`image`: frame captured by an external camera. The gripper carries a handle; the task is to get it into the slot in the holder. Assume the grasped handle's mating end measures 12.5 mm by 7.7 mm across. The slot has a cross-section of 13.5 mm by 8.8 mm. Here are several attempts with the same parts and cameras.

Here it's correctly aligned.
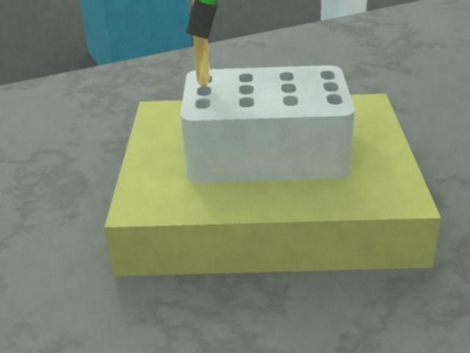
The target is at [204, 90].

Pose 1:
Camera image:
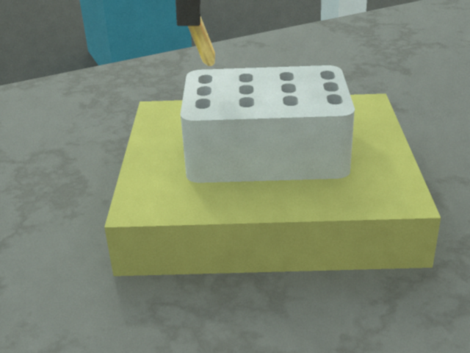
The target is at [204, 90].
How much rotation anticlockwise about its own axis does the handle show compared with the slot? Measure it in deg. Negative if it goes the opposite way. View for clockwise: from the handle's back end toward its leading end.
0
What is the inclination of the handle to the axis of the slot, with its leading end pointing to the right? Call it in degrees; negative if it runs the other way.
16
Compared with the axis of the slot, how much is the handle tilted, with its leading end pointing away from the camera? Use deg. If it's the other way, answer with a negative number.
11
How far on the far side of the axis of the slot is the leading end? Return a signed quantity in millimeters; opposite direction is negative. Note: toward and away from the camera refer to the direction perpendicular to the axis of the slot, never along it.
1
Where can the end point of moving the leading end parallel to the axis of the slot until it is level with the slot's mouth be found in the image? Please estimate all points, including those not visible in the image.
[212, 89]

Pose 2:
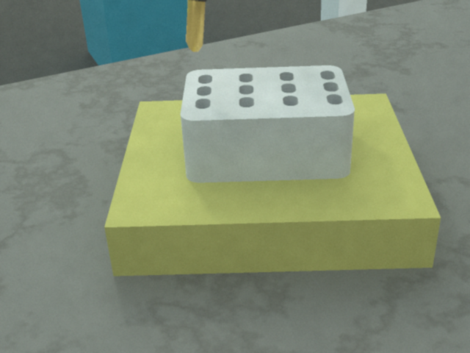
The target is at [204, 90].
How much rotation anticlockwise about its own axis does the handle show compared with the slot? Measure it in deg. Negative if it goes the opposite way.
27
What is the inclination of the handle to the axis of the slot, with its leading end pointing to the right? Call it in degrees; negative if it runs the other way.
-7
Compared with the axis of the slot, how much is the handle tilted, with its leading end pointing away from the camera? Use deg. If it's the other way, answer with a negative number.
3
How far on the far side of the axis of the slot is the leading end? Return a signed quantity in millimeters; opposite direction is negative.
1
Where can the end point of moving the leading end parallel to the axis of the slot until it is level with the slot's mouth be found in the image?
[197, 91]

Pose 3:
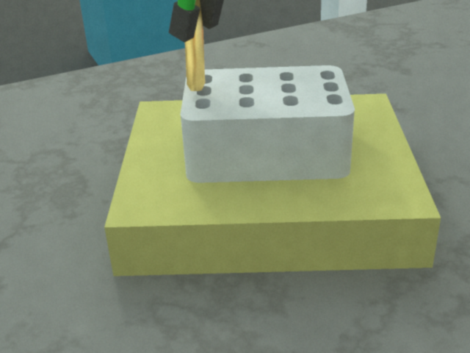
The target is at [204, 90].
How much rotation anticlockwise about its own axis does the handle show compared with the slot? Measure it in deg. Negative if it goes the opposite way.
-39
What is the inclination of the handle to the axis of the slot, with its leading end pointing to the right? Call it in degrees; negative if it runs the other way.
-2
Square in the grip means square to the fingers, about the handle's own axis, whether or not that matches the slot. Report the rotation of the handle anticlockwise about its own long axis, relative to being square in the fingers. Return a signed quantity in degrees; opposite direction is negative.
-4
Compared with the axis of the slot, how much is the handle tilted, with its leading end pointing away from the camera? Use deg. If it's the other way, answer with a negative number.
-18
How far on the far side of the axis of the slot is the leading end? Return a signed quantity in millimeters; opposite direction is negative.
-4
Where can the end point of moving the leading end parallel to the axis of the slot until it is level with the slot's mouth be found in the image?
[196, 94]

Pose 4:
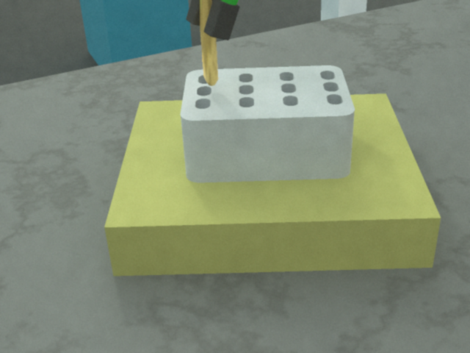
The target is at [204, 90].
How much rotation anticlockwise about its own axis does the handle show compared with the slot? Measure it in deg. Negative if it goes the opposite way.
15
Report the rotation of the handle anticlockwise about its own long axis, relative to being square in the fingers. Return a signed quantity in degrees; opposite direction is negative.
-15
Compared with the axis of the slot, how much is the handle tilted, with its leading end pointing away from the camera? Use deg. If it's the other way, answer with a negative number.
10
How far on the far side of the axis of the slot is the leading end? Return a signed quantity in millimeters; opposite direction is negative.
-1
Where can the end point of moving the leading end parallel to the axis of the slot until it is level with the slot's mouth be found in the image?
[211, 90]

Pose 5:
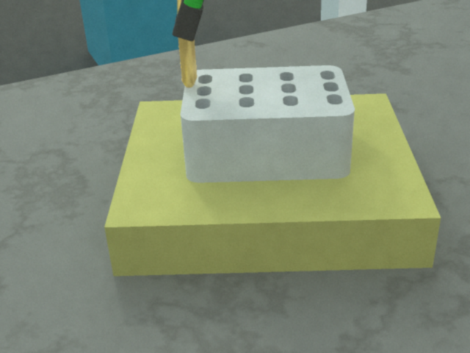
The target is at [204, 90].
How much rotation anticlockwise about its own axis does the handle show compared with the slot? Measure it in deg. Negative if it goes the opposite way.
-14
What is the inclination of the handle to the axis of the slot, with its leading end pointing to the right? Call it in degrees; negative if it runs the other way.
0
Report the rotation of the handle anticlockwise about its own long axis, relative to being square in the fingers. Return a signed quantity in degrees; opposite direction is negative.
-14
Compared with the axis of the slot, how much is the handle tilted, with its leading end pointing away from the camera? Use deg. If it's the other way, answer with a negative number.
0
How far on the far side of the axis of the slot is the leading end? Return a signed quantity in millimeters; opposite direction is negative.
8
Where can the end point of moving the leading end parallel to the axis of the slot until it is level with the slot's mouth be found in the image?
[190, 86]

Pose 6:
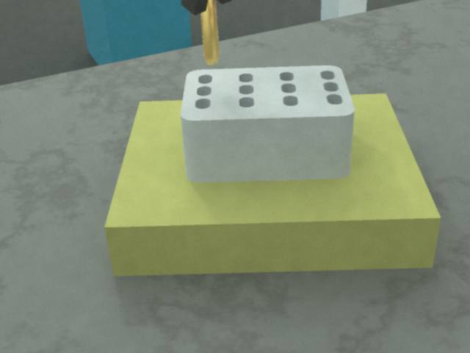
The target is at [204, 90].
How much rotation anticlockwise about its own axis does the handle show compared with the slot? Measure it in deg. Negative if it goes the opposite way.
-15
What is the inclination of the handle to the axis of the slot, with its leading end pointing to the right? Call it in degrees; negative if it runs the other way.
1
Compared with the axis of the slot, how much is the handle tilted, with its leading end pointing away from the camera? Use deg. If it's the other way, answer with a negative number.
-10
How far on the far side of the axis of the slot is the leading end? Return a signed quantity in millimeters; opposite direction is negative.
4
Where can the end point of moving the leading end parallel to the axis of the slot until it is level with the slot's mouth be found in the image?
[213, 87]

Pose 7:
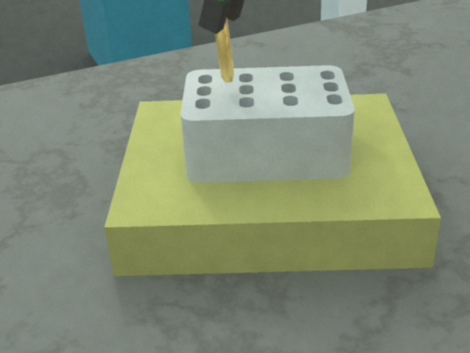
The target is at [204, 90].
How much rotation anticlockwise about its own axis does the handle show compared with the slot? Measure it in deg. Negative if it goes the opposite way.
-2
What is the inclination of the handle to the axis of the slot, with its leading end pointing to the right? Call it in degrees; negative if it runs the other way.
5
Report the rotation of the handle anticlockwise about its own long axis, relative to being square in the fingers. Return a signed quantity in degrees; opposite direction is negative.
24
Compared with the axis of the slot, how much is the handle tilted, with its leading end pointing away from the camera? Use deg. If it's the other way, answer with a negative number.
-9
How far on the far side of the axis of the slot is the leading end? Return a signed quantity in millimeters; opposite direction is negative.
-2
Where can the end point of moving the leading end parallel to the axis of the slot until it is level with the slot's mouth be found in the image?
[229, 91]
